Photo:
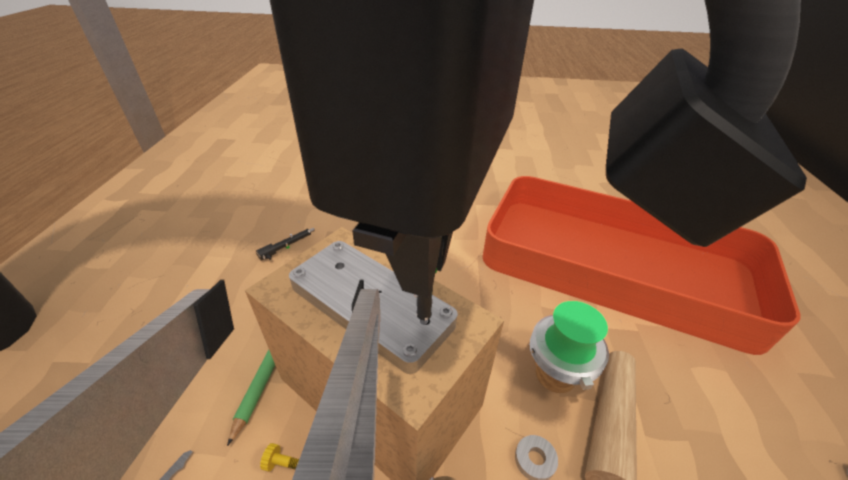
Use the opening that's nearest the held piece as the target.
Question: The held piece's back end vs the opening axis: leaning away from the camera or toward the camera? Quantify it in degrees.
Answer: 0.0 deg
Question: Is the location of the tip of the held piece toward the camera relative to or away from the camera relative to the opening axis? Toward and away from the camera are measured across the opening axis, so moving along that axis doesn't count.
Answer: toward
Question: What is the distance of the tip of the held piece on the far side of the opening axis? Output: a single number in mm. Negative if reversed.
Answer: -3
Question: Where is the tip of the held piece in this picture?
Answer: (423, 321)
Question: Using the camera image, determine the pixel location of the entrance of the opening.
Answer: (426, 321)
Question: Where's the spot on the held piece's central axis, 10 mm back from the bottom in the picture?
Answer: (424, 308)
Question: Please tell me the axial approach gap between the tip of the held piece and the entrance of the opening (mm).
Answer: 4
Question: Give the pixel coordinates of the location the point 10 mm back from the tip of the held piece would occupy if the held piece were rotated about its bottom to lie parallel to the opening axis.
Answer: (424, 308)
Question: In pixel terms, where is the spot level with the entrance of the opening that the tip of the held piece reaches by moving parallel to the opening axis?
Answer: (423, 326)
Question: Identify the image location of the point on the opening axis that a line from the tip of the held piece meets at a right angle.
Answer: (426, 316)
